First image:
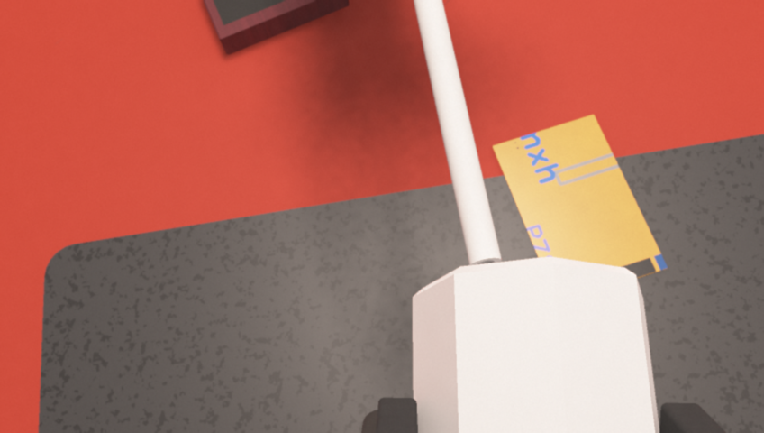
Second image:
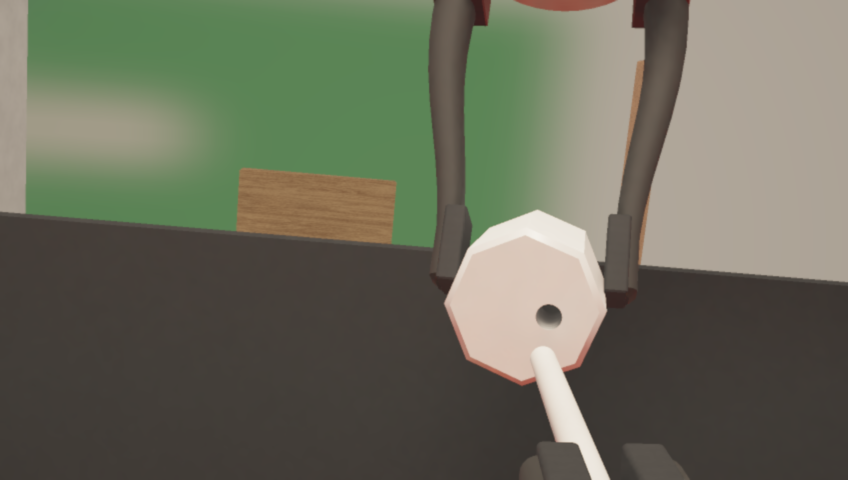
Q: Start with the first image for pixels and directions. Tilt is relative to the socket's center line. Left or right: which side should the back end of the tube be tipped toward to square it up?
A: Right

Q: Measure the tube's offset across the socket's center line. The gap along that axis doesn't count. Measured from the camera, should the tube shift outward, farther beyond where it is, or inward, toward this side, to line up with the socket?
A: Inward

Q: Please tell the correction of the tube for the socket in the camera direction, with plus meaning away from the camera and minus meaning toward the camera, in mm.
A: -9 mm

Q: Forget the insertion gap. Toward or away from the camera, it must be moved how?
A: Toward the camera
